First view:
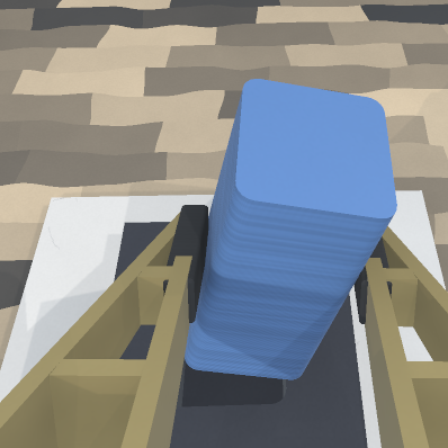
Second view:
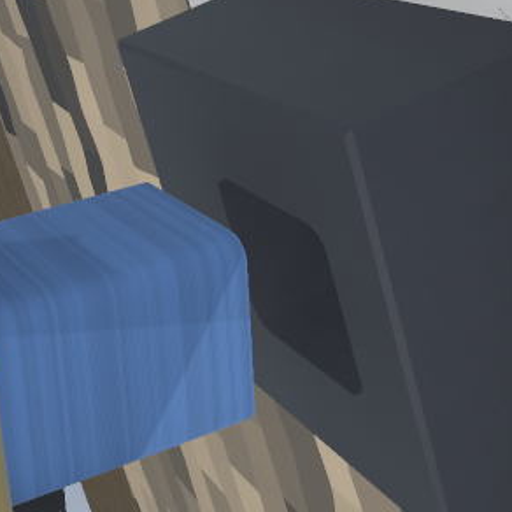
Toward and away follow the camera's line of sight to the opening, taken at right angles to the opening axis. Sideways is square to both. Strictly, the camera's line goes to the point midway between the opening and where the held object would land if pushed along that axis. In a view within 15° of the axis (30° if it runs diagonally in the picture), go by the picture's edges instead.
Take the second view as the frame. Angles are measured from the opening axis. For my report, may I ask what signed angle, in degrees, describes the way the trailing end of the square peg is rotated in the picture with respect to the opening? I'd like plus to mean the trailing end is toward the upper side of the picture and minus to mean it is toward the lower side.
+8°
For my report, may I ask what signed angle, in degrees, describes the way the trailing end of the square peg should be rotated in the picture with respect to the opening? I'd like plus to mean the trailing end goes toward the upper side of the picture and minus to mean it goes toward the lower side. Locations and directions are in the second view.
-8°
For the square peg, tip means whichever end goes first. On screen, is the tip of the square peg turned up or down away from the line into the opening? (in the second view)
down
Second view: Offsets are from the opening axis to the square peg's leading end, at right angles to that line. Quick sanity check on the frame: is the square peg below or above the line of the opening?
Above
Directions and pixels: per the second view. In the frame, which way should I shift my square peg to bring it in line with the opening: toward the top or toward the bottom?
bottom
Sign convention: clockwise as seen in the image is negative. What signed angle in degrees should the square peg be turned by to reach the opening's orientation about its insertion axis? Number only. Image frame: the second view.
2
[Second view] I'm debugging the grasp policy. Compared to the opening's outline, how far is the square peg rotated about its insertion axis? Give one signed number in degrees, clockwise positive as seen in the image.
2°
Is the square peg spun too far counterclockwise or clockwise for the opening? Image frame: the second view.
Clockwise
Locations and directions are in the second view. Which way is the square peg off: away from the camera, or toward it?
toward
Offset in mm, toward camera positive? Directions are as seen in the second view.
2.5 mm
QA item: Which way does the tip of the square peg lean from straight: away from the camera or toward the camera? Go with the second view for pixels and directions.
The tip leans 10° away from the camera.
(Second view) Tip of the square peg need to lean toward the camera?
Yes
